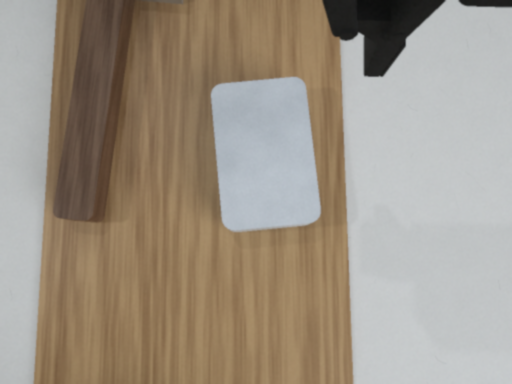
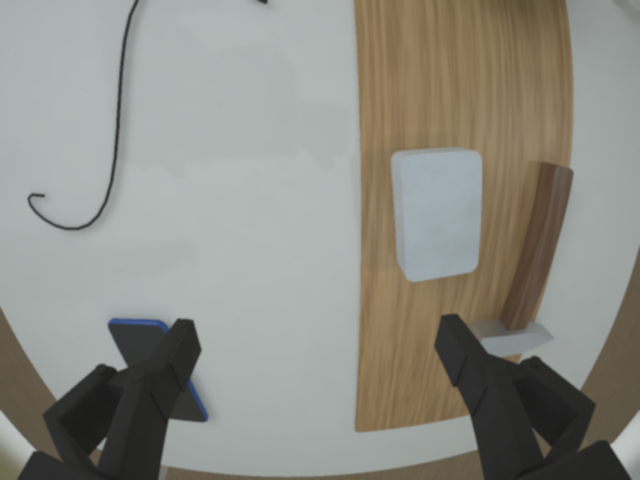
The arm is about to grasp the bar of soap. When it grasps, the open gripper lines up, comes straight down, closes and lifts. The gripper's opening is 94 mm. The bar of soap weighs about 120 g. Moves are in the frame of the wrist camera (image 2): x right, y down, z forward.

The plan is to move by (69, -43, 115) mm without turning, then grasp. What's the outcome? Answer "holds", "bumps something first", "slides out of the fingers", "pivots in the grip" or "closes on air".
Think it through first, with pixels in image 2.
Open fingertips: (349, 231) and (464, 230)
Their height above the table: 5 mm
Way in: a finger hits the bar of soap at (476, 249).
Answer: bumps something first
